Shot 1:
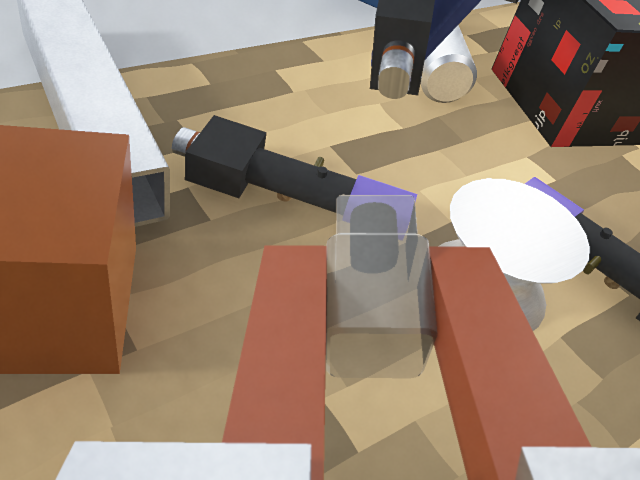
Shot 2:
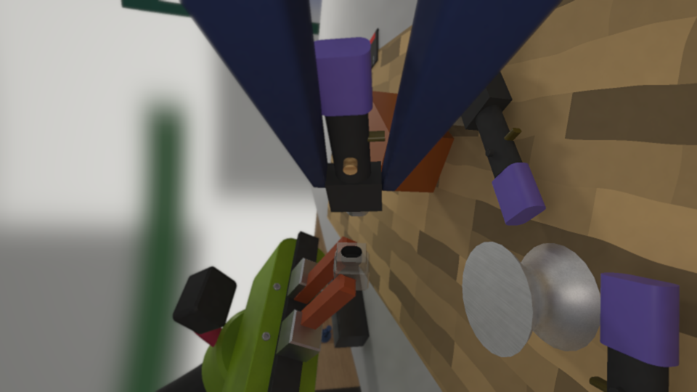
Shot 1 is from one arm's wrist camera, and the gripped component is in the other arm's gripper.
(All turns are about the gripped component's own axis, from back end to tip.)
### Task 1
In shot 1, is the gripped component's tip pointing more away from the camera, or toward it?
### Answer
Toward

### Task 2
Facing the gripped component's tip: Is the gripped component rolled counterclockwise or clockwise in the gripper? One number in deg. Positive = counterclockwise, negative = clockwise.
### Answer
-1
